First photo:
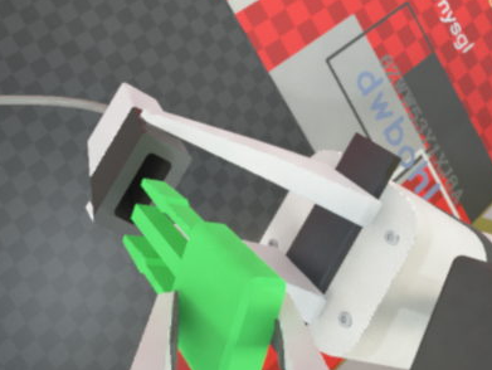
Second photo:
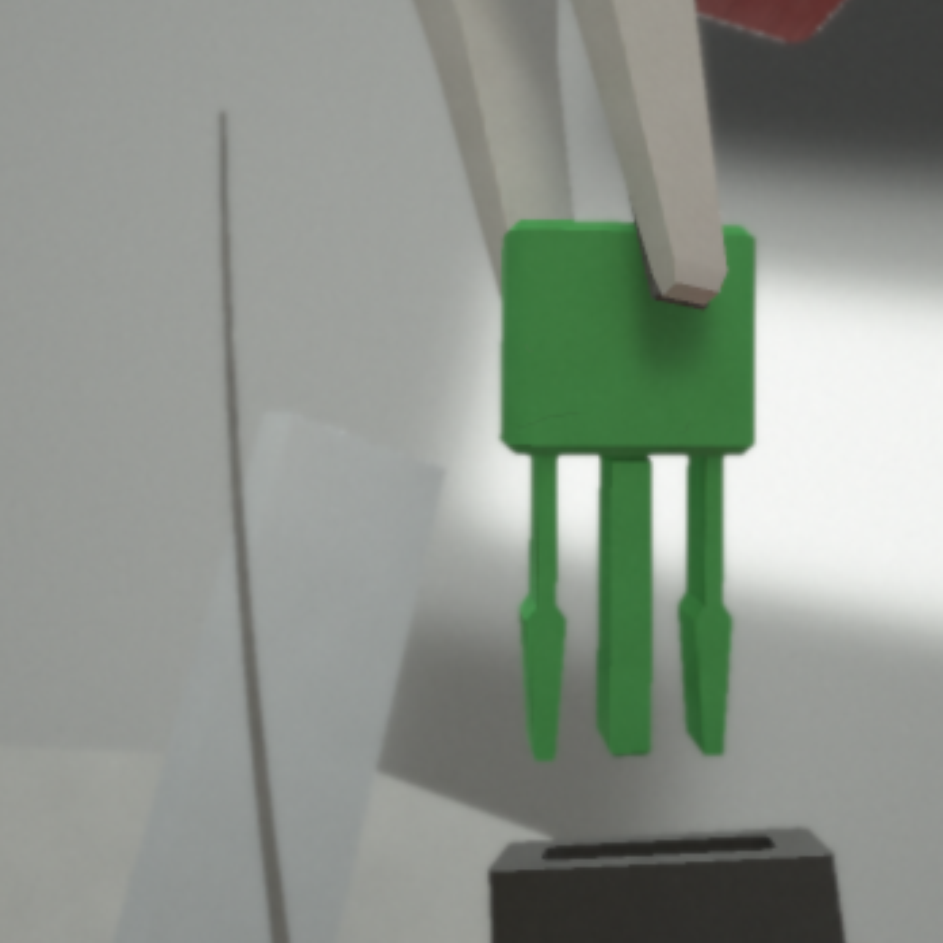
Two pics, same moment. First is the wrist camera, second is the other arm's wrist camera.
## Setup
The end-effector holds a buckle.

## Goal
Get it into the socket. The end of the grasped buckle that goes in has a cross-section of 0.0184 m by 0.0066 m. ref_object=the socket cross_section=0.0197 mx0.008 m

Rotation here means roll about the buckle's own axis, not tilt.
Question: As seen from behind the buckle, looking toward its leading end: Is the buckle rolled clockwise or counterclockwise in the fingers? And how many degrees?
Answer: clockwise, 26 degrees

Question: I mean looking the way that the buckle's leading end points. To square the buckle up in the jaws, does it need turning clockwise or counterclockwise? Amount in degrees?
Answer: counterclockwise, 26 degrees

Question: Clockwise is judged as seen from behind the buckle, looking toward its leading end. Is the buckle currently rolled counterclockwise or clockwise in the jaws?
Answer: clockwise
